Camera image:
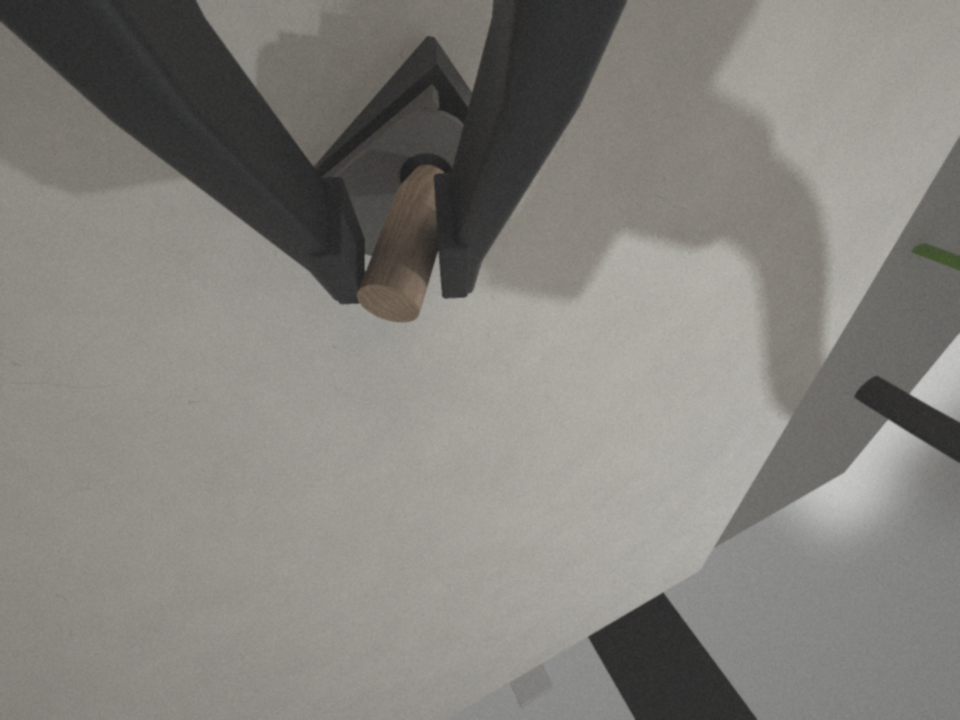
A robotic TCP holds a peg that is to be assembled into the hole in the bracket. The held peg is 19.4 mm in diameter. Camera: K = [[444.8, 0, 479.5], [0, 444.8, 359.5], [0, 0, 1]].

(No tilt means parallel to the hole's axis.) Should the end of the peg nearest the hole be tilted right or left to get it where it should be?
left

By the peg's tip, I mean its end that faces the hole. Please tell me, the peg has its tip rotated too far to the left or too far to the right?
Too far to the right.

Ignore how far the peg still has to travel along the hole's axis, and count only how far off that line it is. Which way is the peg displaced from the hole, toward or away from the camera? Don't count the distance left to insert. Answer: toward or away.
toward

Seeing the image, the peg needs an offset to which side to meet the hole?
The left

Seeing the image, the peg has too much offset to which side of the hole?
The right

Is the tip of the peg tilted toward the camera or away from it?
toward

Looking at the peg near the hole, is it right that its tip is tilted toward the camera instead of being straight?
Yes
